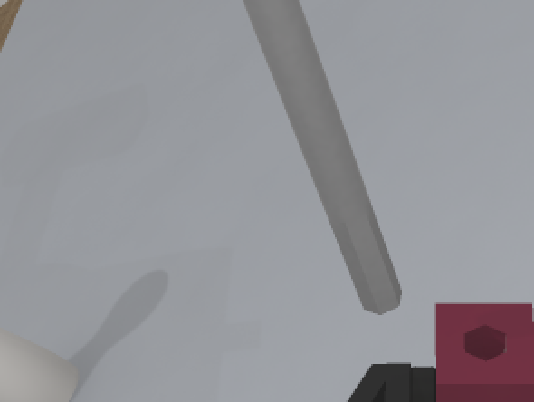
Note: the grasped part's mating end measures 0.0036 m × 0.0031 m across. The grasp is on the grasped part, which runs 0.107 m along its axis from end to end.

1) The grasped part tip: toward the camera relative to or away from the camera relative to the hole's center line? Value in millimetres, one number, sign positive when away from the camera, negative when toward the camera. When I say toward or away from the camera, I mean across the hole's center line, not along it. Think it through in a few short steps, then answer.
Tip at (383, 302), hole at (485, 342)
Gap along the axis ≈ 4.3 mm
Pushed straight in, it lands at (385, 336)
Its miss has a component of 6.7 px away from the camera
Scale that way ≈ 8.91 px/mm
Offset = 6.7 / 8.91 = 0.8 mm
So: +0.8

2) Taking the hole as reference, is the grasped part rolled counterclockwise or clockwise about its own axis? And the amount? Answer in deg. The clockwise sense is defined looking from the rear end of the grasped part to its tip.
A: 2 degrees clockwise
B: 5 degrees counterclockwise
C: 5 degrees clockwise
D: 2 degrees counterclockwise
C

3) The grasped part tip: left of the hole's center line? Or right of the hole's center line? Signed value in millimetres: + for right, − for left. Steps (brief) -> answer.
Tip at (383, 302), hole at (485, 342)
Gap along the axis ≈ 4.3 mm
Pushed straight in, it lands at (385, 336)
Its miss has a component of 99.8 px left
Scale that way ≈ 11.67 px/mm
Offset = 99.8 / 11.67 = 8.6 mm
So: -8.6

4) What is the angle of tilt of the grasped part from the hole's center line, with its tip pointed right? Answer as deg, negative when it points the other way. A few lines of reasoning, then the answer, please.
Tip at (383, 302)
20 mm back along its center line: (307, 97)
If it were straight, that would be at (373, 108)
The difference has a component of 67.5 px left
At about 14.24 px/mm, that's 67.5 / 14.24 = 4.7 mm
Its rear end leans asin(4.7 / 20) = 14° that way, so its tip points right
So: +14

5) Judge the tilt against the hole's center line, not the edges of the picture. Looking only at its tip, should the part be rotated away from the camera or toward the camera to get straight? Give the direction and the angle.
Away from the camera, 6°

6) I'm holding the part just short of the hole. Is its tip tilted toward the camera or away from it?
Toward the camera.

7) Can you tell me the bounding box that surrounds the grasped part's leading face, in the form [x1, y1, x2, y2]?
[364, 288, 402, 316]

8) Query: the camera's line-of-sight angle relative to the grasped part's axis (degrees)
50 degrees

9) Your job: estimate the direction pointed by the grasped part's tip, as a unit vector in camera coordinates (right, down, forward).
[0.23, 0.65, 0.72]

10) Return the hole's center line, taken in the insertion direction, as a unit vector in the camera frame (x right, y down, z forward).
[-0.01, 0.59, 0.80]

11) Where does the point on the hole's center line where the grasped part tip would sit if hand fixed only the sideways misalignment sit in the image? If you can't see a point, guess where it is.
(486, 308)

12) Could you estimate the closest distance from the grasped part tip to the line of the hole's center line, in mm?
8.6 mm
